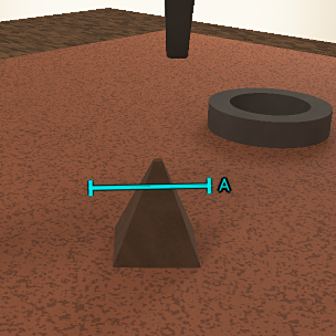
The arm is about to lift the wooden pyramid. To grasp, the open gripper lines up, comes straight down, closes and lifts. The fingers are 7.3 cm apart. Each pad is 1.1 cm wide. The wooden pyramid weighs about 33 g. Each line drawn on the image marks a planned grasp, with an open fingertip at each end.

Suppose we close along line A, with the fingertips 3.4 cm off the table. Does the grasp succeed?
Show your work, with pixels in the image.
Open fingertips: [90, 188] and [209, 185]
Way in: clear.
The fingers overlap it by 1.1 cm from their tips.
Width at the pads: 2.2 cm
Once gripped, the pads press on it about 25° from head-on.
Weight: about 33 g
Center of mass: [156, 223], 0.9 cm horizontally from the middle of where it's gripped
The pads can hold that.
Answer: Yes
